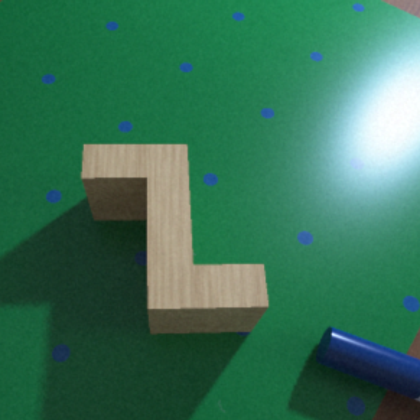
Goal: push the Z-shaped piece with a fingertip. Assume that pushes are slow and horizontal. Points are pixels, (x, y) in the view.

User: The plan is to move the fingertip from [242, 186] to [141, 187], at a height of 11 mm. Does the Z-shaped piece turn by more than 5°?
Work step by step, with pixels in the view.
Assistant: In the view, it goes mostly left.
The center of mass is at [168, 239]. Projected to the push's height, it's at [168, 245].
The push's line passes above the center of mass.
Pushing left, above the center of mass, turns it counterclockwise.
Answer: Yes.
